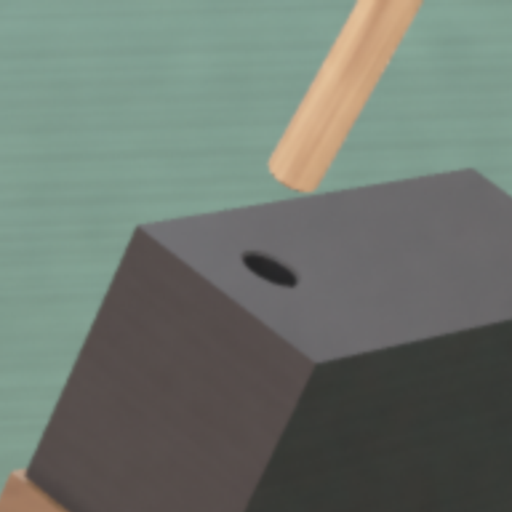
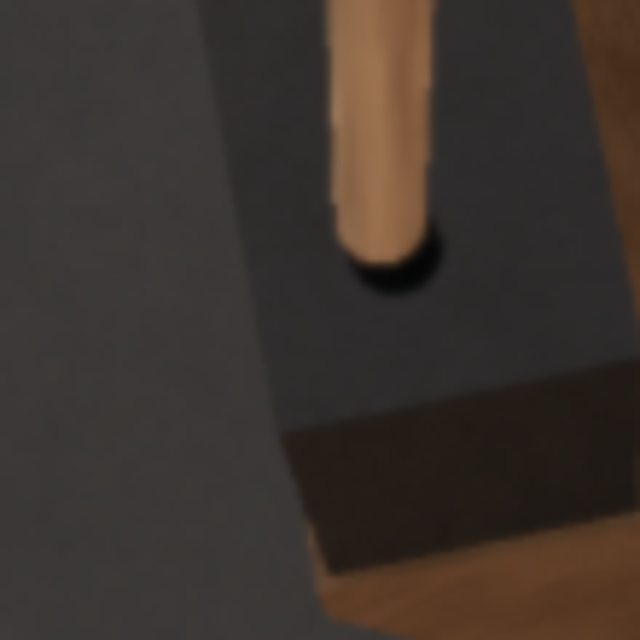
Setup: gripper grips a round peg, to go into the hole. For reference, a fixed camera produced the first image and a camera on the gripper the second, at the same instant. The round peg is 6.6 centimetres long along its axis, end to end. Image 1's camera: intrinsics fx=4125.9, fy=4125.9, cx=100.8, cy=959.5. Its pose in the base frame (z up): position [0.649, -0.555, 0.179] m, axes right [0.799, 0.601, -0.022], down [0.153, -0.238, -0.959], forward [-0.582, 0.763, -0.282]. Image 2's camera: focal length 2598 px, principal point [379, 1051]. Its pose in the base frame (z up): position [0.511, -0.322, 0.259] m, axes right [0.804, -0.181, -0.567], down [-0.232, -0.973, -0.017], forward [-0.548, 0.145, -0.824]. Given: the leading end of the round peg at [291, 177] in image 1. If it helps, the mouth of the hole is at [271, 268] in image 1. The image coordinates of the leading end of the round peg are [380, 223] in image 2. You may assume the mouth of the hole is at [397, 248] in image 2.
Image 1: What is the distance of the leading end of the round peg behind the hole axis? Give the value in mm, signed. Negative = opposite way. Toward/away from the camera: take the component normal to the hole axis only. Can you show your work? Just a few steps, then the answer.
Image 1: tip at [291, 177], hole at [271, 268]
Image 2: tip at [380, 223], hole at [397, 248]
Let g be the gap along the axis, d the offset away from image 1's camera, and s the offset to the right in image 1
s ≈ -1.8 mm
In image 1 it looks 7.8 mm out along the axis: 0.92 g + 0.39 d = 7.8
In image 2 it looks 1.5 mm out along the axis: 0.42 g + 0.8 d + 0.42 s = 1.5
Solving: g = 9.4 mm, d = -2.1 mm
Final answer: -2.1
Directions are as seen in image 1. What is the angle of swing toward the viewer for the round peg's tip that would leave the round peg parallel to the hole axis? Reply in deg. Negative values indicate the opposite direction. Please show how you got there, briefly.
Tip at [291, 177]
10 mm back along its center line: [344, 82]
If it were straight, that would be at [338, 76]
The difference has a component of 2.6 px toward the viewer
At about 4.11 px/mm, that's 2.6 / 4.11 = 0.6 mm
Its tail end leans asin(0.6 / 10) = 3° that way, so its tip points away from the viewer
Final answer: +3
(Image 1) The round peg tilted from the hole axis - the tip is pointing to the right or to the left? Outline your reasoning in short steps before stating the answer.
Tip at [291, 177]
10 mm back along its center line: [344, 82]
If it were straight, that would be at [338, 76]
The difference has a component of 8.0 px to the right
At about 11.76 px/mm, that's 8.0 / 11.76 = 0.7 mm
Its tail end leans asin(0.7 / 10) = 4° that way, so its tip points to the left
Final answer: Left
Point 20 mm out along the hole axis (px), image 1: [365, 70]
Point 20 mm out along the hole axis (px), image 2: [362, 76]
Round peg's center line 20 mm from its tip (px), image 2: [380, 35]
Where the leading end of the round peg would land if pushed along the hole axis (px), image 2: [395, 294]
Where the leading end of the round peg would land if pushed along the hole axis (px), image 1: [248, 268]
